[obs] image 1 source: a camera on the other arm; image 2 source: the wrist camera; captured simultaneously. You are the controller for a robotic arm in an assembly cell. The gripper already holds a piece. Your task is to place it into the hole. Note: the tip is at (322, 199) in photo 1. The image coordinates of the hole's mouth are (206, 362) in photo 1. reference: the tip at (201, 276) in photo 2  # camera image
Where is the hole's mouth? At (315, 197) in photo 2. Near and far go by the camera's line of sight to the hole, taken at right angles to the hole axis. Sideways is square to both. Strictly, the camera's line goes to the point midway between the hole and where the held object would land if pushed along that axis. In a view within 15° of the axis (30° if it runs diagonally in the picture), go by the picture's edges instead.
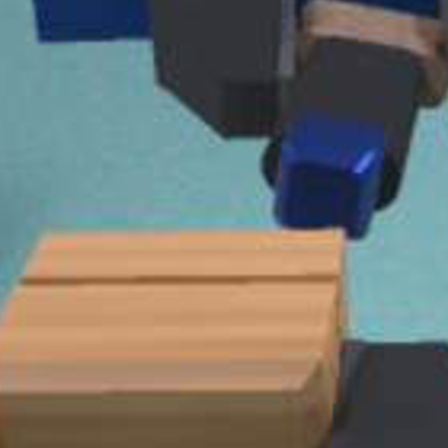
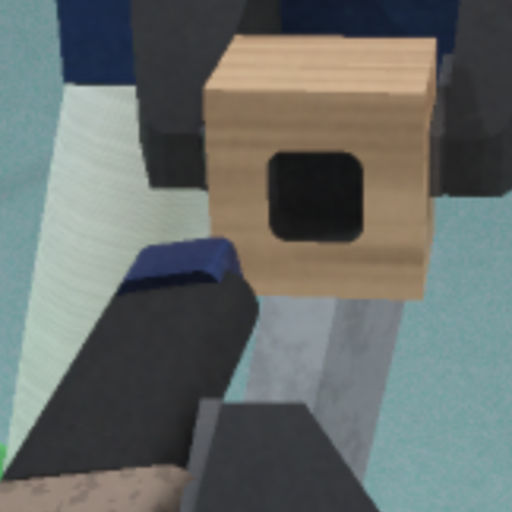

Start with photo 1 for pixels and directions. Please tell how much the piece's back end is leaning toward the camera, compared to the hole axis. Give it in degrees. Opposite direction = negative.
-1.2
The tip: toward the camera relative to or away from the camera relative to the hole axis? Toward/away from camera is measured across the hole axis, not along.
Toward
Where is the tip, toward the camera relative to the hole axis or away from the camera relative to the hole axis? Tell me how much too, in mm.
Toward, 5 mm
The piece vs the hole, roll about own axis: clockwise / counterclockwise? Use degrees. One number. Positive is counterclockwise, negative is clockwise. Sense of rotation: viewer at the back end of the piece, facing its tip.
10.8
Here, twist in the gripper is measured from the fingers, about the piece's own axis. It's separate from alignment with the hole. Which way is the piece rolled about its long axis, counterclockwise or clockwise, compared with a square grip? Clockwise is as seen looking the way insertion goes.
Counterclockwise
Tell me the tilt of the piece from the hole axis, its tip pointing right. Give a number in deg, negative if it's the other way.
-3.0
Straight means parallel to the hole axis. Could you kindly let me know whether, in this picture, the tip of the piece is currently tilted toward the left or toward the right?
The tip is tilted toward the left.
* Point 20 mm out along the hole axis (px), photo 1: (235, 263)
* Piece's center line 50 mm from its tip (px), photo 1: (371, 55)
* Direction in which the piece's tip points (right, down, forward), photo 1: [-0.05, 0.43, -0.90]
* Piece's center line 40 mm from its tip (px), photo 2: (89, 490)
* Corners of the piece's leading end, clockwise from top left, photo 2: (156, 247), (228, 237), (245, 305), (175, 314)
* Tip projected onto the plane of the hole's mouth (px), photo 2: (247, 175)
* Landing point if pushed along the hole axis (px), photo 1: (294, 336)
